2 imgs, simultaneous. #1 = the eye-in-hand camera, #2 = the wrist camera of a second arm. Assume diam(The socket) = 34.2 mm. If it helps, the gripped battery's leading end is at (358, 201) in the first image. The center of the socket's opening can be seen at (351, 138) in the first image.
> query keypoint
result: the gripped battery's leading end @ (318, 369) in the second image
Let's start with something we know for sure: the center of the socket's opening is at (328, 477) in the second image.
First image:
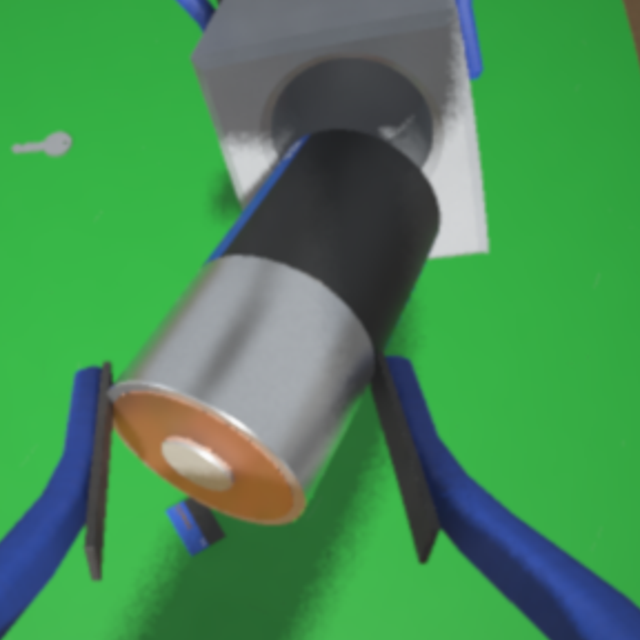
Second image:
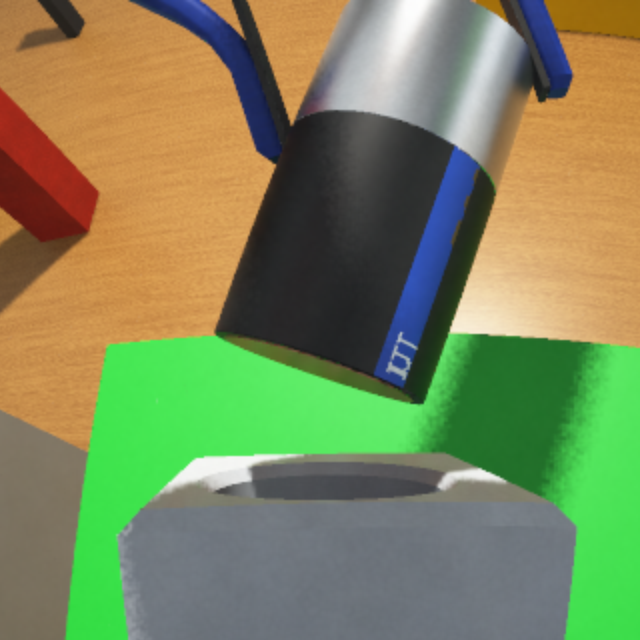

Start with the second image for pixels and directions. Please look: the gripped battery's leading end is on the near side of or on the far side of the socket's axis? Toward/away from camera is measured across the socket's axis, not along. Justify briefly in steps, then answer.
The second image: tip at (318, 369), socket at (328, 477)
The first image: tip at (358, 201), socket at (351, 138)
Let g be the gap along the axis, d the offset away from the second image's camera, and s the offset to the right in the second image
s ≈ -1.1 mm
In the second image it looks 16.4 mm out along the axis: 0.99 g + 0.14 d = 16.4
In the first image it looks 11.9 mm out along the axis: 0.48 g + 0.86 d + 0.16 s = 11.9
Solving: g = 15.8 mm, d = 5.2 mm
Answer: far side

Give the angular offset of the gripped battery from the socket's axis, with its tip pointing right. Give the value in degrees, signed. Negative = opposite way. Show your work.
Tip at (318, 369)
50 mm back along its center line: (419, 94)
If it were straight, that would be at (310, 68)
The difference has a component of 109.4 px right
At about 6.43 px/mm, that's 109.4 / 6.43 = 17.0 mm
Its rear end leans asin(17.0 / 50) = 20° that way, so its tip points left
Answer: -20

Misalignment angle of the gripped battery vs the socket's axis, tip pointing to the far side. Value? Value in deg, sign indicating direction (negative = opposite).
-4
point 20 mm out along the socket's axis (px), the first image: (348, 190)
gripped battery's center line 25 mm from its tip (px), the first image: (305, 290)
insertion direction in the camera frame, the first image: [0.21, -0.65, 0.73]
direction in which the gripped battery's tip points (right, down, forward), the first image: [0.50, -0.68, 0.54]
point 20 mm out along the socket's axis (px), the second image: (325, 339)
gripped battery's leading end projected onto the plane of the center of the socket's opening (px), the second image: (320, 472)
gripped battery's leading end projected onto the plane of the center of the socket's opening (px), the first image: (360, 159)
